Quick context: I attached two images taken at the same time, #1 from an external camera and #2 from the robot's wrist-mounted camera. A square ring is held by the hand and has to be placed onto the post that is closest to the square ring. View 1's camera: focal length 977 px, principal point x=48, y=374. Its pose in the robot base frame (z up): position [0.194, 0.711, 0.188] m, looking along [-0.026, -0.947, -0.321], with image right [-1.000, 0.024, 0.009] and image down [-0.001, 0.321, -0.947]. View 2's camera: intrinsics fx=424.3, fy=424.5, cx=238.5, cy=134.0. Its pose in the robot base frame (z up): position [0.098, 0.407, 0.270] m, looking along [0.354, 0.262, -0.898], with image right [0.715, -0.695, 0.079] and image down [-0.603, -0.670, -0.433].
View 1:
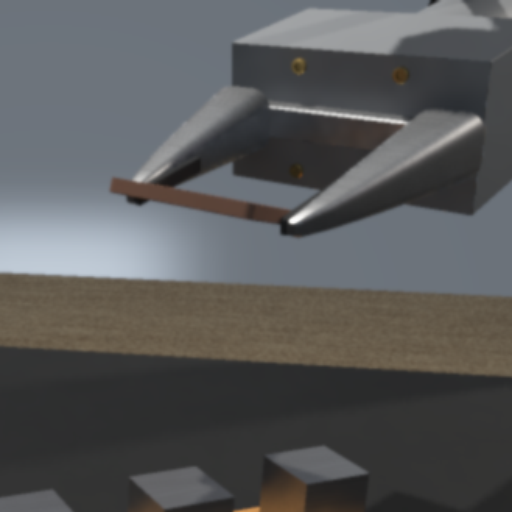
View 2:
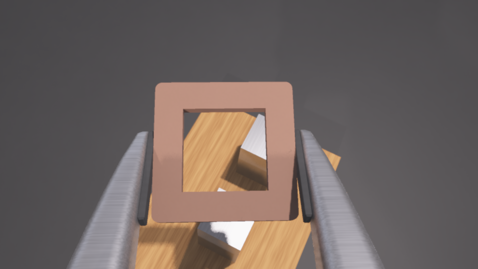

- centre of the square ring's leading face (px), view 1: x=217, y=211
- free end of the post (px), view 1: x=180, y=486
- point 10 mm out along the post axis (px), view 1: x=182, y=456
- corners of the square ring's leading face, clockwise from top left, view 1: x=105, y=191, x=192, y=205, x=325, y=231, x=249, y=220
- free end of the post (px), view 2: x=229, y=218
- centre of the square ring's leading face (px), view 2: x=224, y=151
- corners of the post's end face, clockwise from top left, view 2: x=219, y=187, x=260, y=208, x=240, y=250, x=197, y=228
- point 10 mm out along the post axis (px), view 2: x=230, y=212
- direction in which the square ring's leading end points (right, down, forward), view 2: [-0.03, 0.25, 0.97]
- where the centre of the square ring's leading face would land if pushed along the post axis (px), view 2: x=216, y=218
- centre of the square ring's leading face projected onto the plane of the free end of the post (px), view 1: x=199, y=492

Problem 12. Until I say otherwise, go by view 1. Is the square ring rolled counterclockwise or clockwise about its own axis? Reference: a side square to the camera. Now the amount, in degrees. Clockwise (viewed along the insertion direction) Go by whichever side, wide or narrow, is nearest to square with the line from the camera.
clockwise, 30°

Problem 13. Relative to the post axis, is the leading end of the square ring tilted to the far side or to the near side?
near side

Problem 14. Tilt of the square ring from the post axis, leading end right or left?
left

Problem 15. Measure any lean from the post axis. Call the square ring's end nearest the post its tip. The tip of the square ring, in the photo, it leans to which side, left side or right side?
left

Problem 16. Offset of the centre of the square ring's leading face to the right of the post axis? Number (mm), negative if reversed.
+5.7

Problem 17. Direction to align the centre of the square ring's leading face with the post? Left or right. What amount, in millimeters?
left, 5.7 mm

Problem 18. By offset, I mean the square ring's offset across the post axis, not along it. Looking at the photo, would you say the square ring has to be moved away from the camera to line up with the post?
Yes

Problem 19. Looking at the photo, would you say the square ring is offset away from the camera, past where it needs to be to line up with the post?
No

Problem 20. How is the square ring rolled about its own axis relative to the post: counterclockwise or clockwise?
counterclockwise

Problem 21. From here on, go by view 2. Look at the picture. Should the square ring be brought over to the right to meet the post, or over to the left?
right
